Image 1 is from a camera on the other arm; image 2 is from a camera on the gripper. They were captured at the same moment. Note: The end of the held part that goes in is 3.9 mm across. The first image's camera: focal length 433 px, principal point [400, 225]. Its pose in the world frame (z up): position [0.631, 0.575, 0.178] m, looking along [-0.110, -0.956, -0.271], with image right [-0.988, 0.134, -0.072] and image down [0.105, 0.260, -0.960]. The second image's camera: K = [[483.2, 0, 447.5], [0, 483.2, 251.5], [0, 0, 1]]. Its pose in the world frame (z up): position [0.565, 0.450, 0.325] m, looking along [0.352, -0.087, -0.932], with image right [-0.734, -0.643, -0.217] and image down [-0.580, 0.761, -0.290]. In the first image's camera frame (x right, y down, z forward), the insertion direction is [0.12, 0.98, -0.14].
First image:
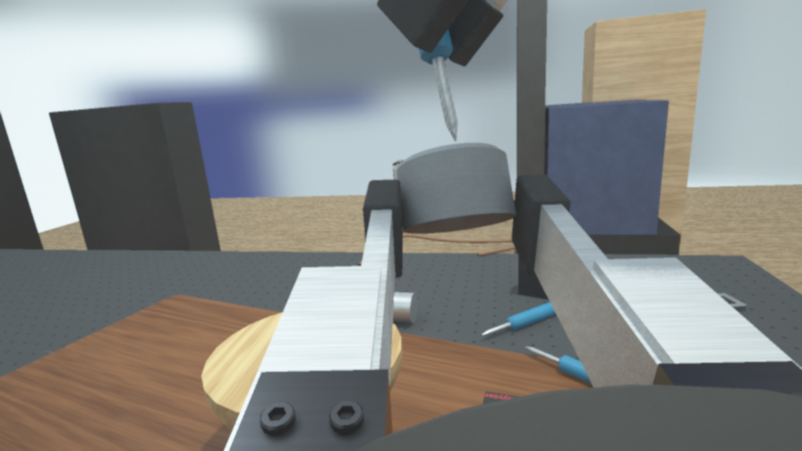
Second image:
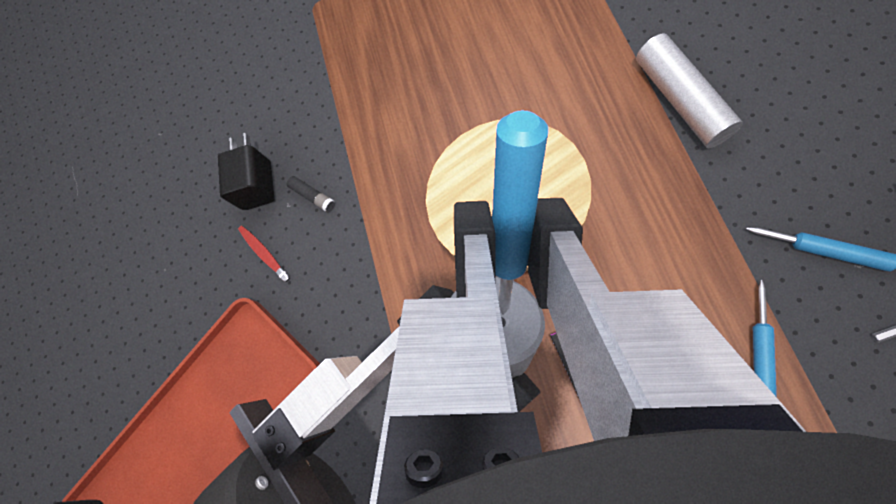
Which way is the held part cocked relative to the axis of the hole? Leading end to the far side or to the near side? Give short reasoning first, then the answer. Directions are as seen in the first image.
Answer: Leading end at [455, 141]
20 mm back along its center line: [442, 80]
If it were straight, that would be at [447, 81]
The difference has a component of 2.2 px to the near side
At about 1.4 px/mm, that's 2.2 / 1.4 = 1.6 mm
Its back end leans asin(1.6 / 20) = 5° that way, so its leading end points to the far side
Final answer: Far side
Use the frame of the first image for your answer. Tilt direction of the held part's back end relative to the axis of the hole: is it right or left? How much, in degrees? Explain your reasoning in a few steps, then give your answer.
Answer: Leading end at [455, 141]
20 mm back along its center line: [442, 80]
If it were straight, that would be at [447, 81]
The difference has a component of 4.5 px left
At about 3.15 px/mm, that's 4.5 / 3.15 = 1.4 mm
Its back end leans asin(1.4 / 20) = 4° that way, so its leading end points right
Final answer: 4° left
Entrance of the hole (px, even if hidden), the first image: [456, 158]
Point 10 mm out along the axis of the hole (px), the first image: [452, 128]
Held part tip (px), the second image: [503, 314]
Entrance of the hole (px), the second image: [499, 320]
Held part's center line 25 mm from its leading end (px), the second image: [507, 272]
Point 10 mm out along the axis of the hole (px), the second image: [504, 306]
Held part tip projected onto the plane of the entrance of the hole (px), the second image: [500, 321]
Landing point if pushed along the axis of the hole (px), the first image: [458, 158]
